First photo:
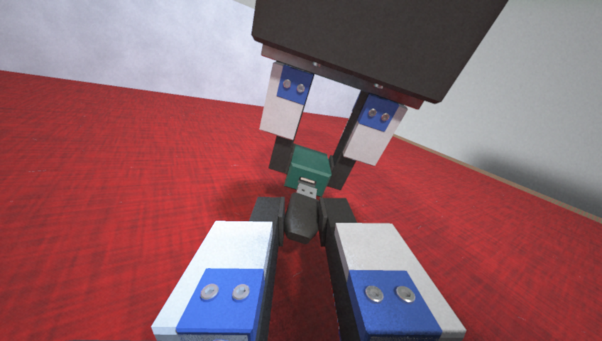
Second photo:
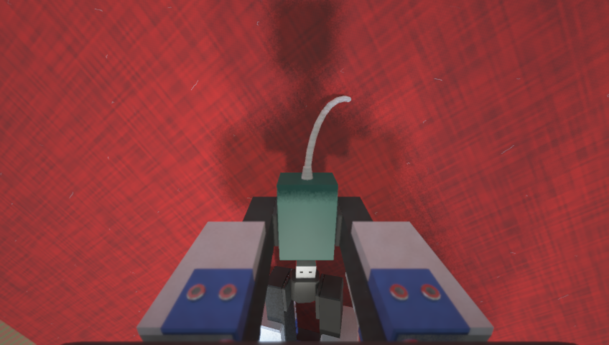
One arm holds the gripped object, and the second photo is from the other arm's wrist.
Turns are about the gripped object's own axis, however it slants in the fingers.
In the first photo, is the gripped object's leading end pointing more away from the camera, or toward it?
away
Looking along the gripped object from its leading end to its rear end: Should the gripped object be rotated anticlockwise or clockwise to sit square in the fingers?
clockwise
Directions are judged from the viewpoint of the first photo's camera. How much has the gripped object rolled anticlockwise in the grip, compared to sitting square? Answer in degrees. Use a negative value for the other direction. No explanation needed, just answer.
-17
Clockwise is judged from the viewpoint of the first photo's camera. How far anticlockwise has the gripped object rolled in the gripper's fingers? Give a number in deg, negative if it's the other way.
-17
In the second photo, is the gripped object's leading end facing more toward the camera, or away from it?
toward
